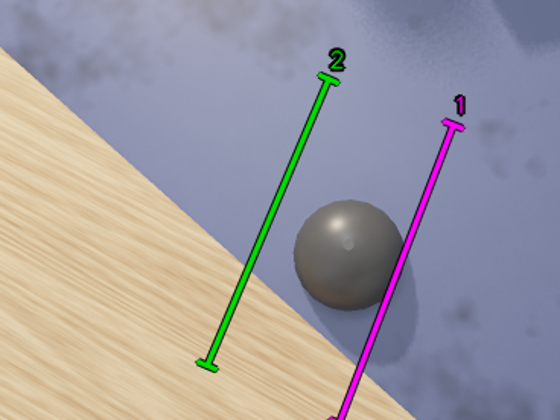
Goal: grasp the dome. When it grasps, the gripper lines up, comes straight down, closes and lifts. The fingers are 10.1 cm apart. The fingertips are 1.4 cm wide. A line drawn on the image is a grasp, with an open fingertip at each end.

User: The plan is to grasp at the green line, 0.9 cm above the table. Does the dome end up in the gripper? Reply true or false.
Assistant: false
